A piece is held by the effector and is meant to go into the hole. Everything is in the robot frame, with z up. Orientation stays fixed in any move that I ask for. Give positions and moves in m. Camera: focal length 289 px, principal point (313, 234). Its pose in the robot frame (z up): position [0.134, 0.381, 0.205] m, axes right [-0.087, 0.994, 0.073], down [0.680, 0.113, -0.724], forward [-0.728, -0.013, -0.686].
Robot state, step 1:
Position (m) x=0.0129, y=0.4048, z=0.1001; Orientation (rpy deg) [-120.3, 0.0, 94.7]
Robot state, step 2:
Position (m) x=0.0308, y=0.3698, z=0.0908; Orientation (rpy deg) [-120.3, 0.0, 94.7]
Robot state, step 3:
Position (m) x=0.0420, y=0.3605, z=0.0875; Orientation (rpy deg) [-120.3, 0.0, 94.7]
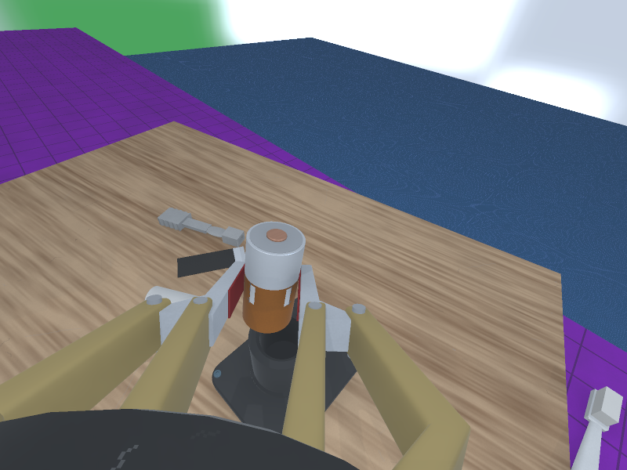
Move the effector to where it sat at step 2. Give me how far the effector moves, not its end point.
x=-0.0112, y=0.0093, z=0.0033
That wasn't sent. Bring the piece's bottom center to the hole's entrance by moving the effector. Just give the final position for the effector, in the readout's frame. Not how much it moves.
x=0.0420, y=0.3688, z=0.0661
